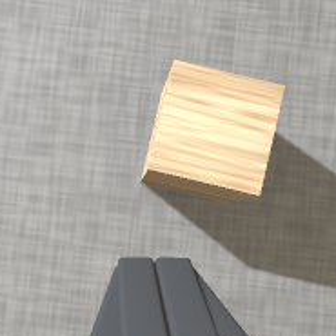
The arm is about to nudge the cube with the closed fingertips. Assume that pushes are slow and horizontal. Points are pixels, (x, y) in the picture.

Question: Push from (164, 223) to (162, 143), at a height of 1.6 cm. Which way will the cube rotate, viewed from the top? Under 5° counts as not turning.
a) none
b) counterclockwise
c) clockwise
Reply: c

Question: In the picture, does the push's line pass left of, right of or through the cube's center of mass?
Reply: Left of it

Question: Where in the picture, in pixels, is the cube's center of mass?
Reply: (205, 138)

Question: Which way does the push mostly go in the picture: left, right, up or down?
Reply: up
